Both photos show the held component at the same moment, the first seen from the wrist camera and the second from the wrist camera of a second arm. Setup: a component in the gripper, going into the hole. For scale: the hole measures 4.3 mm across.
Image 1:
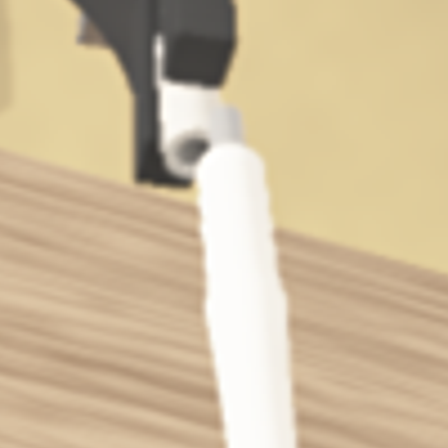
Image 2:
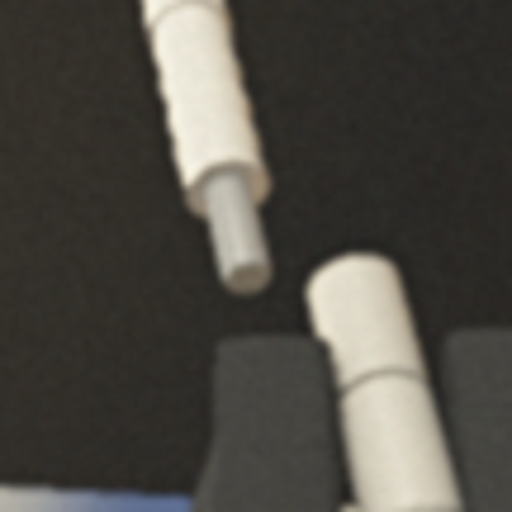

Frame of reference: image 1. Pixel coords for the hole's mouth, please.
(195, 153)
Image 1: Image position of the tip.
(224, 118)
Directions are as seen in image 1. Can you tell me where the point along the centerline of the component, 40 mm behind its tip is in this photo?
(253, 368)
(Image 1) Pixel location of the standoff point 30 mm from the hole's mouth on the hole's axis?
(212, 335)
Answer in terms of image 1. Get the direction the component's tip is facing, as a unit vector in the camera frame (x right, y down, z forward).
[-0.05, -0.62, 0.78]
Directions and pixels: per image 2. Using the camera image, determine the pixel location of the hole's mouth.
(354, 288)
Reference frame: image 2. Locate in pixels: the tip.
(247, 277)
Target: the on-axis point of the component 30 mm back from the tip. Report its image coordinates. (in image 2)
(191, 39)
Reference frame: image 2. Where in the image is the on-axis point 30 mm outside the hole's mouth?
(291, 46)
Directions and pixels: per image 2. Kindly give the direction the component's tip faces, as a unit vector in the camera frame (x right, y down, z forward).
[0.21, 0.65, -0.73]
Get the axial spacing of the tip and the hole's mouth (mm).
4 mm
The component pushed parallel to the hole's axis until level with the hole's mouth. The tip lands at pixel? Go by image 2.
(254, 312)
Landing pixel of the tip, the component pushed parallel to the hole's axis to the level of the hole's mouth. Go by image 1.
(222, 97)
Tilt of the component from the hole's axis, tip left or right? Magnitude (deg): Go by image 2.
right, 1°
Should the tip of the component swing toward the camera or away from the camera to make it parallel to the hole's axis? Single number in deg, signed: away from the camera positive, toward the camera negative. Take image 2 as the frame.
-1
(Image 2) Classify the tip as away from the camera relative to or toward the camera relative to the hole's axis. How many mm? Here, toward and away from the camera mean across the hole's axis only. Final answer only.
0 mm
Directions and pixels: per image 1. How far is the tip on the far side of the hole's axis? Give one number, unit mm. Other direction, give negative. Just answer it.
-7
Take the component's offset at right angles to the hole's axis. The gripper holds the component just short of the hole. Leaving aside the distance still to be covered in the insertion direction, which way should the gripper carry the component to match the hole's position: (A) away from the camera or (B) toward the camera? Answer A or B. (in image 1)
A
